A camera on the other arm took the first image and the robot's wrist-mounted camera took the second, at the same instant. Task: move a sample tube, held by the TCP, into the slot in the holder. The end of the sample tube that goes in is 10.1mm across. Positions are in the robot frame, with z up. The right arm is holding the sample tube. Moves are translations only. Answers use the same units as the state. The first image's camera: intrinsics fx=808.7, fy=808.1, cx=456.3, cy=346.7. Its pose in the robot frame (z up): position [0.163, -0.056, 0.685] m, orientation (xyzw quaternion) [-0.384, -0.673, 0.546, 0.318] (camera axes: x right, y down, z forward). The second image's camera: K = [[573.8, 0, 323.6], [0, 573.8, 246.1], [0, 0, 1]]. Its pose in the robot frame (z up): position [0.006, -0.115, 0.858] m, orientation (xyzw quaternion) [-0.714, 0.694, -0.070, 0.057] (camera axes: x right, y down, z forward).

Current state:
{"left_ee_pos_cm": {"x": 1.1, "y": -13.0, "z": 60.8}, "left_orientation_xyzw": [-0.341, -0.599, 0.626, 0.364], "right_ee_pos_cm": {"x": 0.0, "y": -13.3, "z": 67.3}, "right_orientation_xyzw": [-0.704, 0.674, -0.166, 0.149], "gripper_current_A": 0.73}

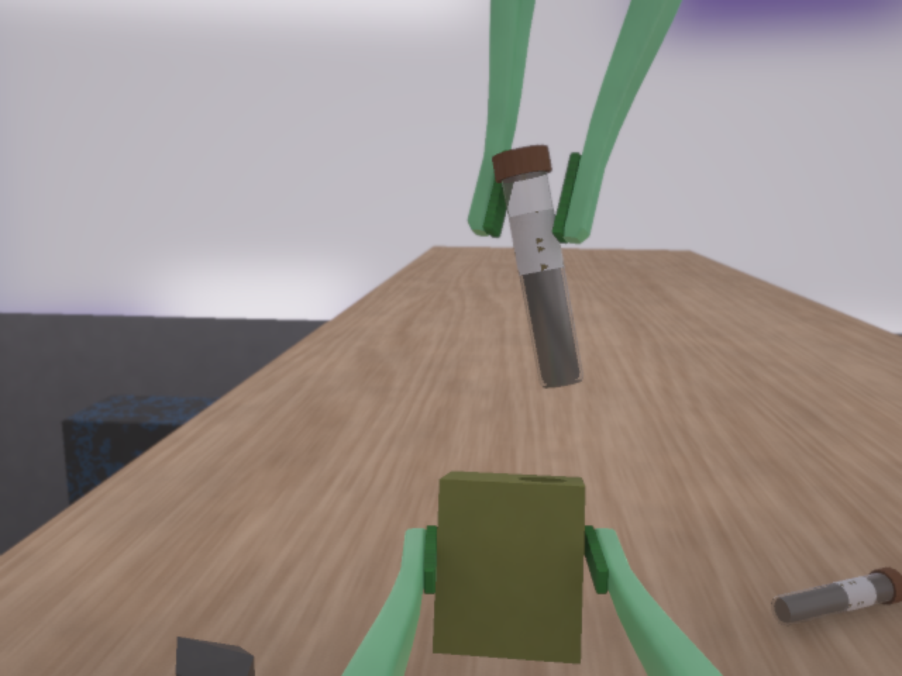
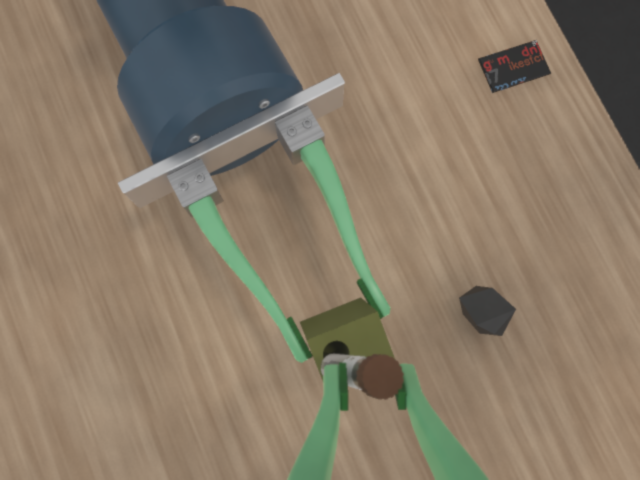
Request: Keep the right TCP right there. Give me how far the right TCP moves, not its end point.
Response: {"x": 0.0, "y": 0.0, "z": 0.0}
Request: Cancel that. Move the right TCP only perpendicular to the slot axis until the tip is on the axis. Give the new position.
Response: {"x": 0.0, "y": -13.7, "z": 67.2}
